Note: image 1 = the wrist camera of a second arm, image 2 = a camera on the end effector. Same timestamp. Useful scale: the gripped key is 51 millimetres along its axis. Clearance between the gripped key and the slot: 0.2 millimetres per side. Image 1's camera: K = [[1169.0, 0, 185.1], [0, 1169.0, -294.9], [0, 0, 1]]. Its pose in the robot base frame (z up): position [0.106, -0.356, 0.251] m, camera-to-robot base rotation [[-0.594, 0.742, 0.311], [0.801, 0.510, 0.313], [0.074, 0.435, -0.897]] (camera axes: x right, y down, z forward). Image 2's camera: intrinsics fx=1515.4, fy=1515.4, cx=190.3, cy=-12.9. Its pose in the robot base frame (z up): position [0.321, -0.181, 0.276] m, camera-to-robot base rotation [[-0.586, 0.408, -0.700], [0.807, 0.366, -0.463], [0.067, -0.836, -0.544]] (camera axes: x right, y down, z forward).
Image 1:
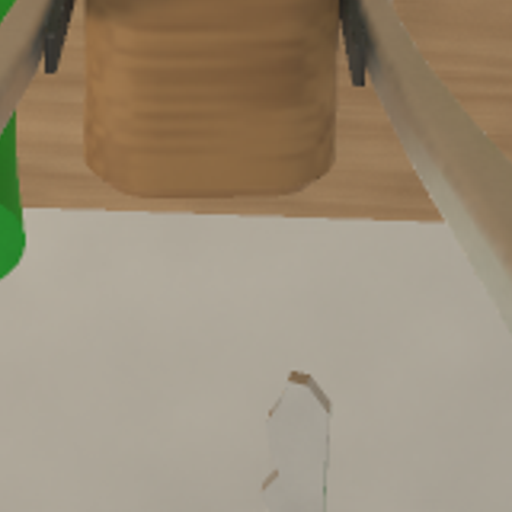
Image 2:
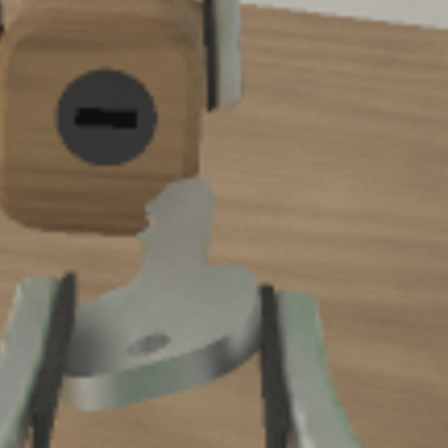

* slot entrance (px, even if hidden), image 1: (217, 147)
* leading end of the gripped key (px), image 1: (299, 378)
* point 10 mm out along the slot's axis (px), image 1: (215, 226)
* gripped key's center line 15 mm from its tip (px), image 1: (292, 492)
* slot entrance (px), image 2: (106, 118)
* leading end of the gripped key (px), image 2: (180, 189)
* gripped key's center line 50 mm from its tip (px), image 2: (151, 377)
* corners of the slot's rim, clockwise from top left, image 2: (76, 107), (137, 110), (136, 128), (75, 125)
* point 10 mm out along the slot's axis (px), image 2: (101, 139)
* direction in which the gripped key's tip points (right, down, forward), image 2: [0.04, -0.20, 0.98]
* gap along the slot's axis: 29.6 mm
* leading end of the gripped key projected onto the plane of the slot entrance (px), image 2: (183, 118)
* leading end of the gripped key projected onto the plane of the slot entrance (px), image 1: (304, 148)
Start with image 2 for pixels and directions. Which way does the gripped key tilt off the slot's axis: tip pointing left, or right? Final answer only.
right
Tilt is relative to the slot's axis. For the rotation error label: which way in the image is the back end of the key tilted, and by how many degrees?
Left, 2°
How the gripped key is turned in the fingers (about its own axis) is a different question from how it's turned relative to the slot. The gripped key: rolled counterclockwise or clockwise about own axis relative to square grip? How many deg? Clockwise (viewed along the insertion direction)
counterclockwise, 20 deg
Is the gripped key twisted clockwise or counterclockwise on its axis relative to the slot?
counterclockwise
